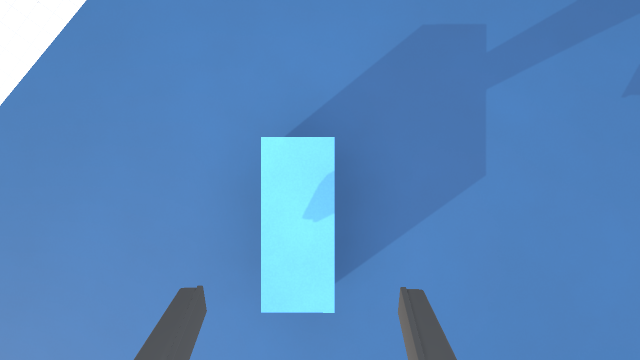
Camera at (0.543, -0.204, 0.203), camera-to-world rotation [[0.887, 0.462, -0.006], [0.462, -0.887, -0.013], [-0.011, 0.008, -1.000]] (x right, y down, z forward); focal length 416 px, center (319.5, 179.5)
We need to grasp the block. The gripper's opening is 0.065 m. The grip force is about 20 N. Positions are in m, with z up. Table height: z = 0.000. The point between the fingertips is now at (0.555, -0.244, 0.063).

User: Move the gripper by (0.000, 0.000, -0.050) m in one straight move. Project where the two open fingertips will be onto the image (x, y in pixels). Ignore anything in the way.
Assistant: (236, 266) and (379, 267)

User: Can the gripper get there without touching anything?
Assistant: Yes.
